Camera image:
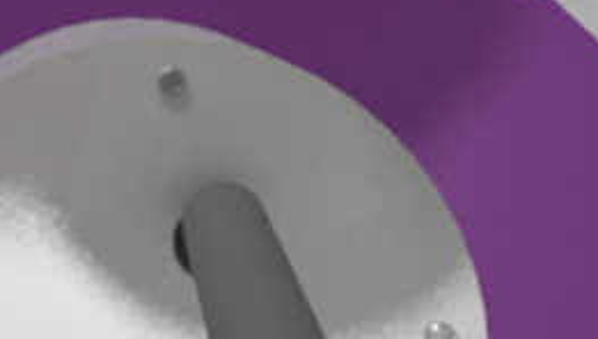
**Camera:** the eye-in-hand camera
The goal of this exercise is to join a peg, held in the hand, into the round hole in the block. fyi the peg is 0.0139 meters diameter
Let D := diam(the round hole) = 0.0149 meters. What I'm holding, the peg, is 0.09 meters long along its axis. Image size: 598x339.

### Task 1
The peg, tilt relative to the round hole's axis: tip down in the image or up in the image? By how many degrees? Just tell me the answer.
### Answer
up, 4.1 degrees
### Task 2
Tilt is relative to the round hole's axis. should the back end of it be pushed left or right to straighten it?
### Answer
right
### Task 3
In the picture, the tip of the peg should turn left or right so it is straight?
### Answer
left
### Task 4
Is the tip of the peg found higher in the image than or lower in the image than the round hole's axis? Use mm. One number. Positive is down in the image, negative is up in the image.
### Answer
-4.0
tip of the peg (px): (224, 222)
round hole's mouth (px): (217, 242)
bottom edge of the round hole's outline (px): (217, 286)
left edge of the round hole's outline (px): (172, 242)
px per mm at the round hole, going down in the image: 5.9
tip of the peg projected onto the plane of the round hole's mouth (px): (222, 219)
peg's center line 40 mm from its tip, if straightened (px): (269, 286)
